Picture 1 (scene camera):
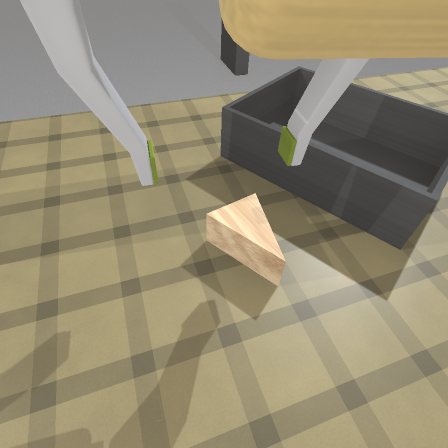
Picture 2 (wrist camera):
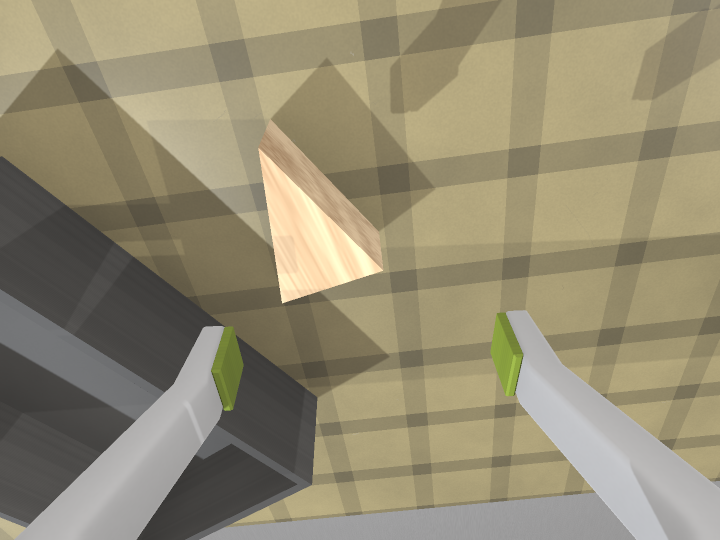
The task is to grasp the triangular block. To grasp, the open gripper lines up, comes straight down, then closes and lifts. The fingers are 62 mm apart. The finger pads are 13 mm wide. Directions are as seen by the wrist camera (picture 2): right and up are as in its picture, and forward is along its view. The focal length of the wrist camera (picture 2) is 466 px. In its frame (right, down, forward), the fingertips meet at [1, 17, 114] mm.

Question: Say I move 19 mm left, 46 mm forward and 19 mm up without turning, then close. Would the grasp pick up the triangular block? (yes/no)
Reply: yes

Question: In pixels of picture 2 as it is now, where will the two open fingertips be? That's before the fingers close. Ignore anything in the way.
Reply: [219, 267] and [400, 258]
